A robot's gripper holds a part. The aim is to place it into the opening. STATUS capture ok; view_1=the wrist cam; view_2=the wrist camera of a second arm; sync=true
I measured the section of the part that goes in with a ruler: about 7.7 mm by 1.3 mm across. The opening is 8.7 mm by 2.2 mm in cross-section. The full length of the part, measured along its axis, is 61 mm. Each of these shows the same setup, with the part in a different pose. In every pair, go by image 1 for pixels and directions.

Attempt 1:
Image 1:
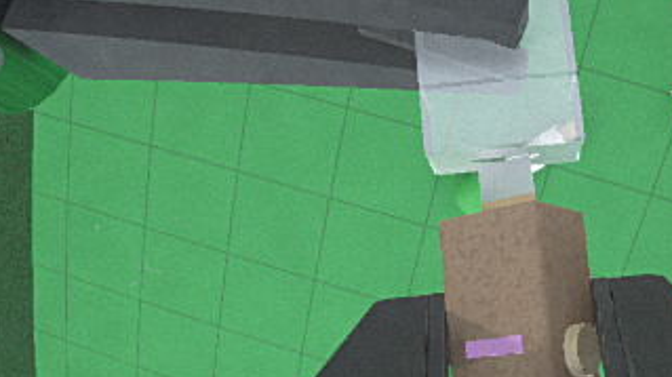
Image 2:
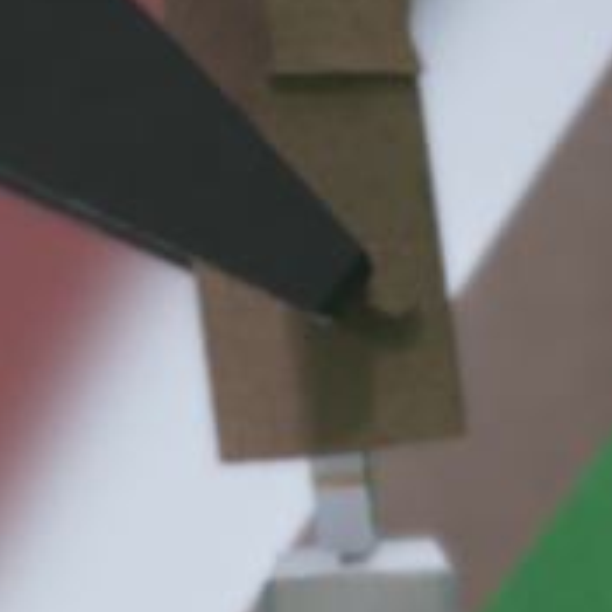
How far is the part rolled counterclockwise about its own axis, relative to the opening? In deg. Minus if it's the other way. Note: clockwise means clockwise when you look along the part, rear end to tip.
30.6

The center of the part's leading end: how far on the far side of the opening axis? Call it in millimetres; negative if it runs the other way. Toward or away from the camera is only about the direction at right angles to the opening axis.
-0.1

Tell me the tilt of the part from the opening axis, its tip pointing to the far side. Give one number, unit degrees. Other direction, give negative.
2.8

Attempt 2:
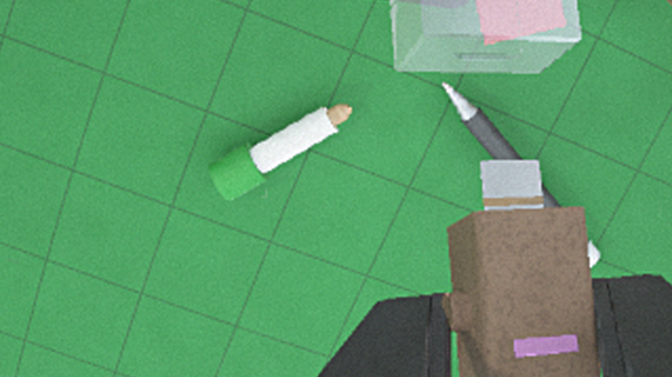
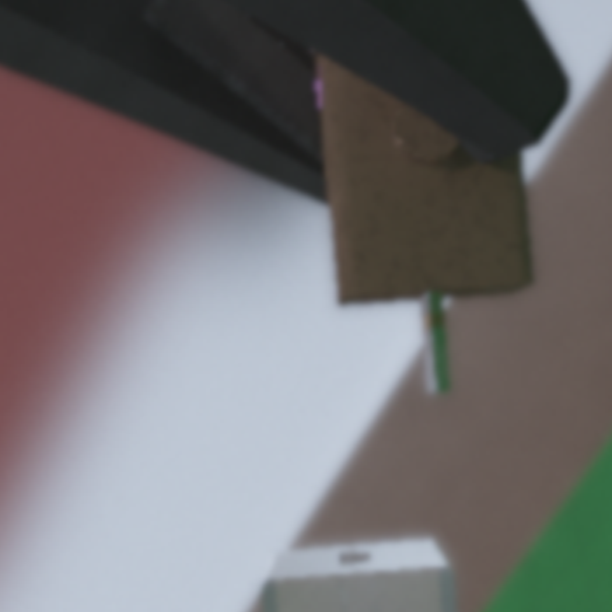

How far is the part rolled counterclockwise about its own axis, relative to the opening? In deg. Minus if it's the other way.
1.4

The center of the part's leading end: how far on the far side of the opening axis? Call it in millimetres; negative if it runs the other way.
8.1

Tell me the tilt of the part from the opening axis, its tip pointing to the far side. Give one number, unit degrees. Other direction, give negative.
0.0

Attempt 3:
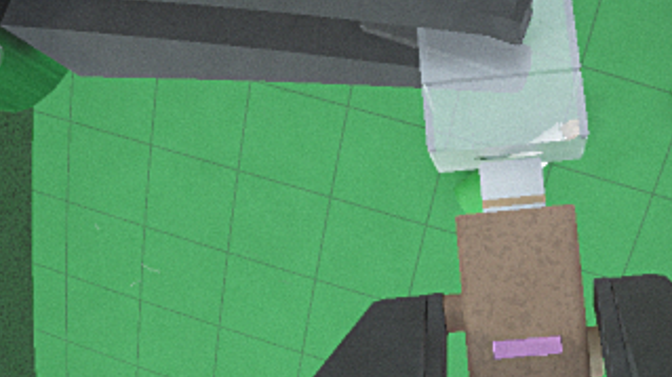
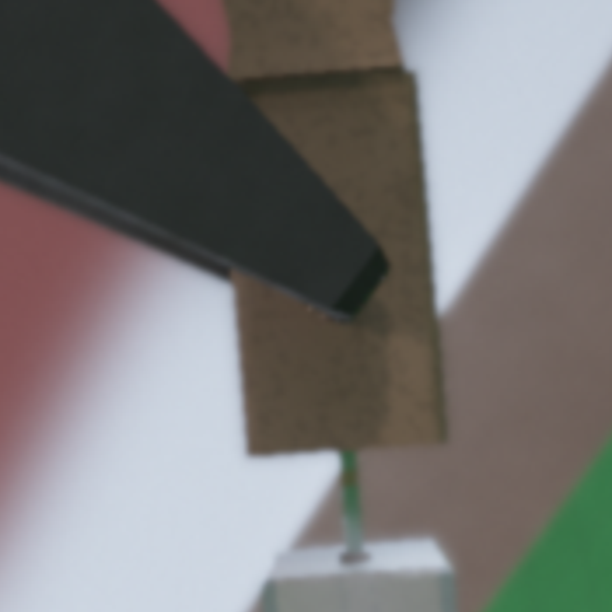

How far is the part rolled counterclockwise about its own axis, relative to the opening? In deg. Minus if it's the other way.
0.0

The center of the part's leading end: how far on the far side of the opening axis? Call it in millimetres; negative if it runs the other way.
0.0

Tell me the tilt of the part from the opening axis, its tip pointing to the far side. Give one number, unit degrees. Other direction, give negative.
0.0

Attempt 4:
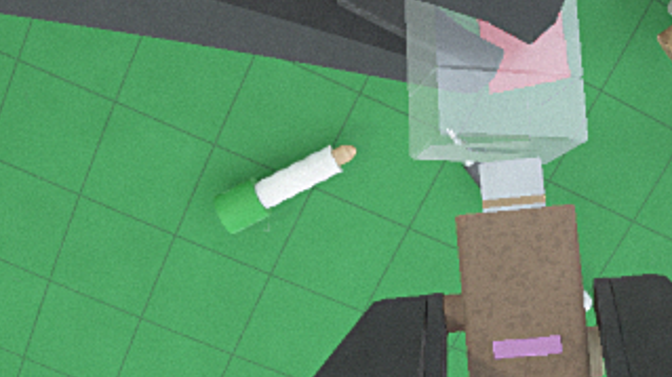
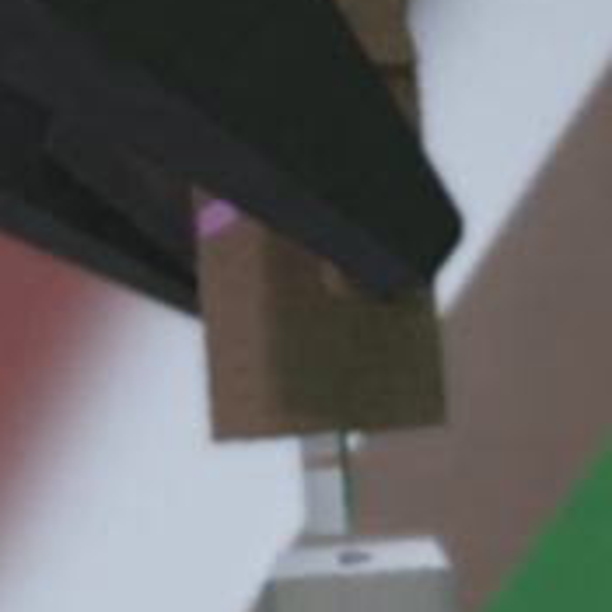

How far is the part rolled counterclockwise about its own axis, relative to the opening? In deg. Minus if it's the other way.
22.6

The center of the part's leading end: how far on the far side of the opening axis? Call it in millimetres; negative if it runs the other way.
-1.0

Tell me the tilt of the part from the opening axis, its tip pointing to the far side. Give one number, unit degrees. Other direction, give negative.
-1.5
